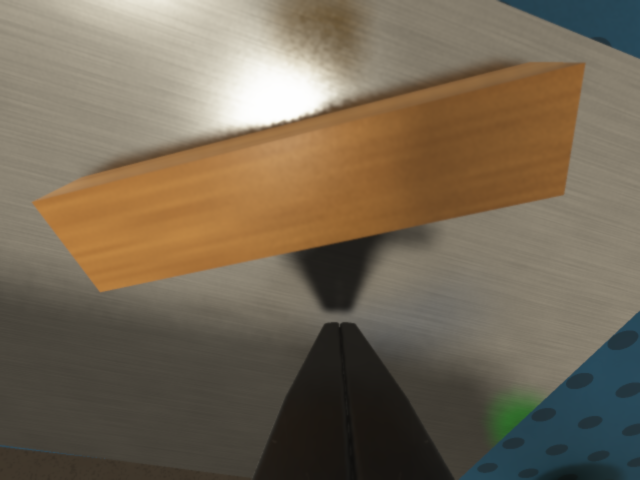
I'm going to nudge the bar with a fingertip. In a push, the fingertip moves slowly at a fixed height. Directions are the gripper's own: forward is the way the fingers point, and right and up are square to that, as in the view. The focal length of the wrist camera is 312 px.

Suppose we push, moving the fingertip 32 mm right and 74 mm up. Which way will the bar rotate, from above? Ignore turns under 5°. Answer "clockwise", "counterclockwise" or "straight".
counterclockwise

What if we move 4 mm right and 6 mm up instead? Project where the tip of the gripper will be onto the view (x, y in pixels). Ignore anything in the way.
(350, 315)
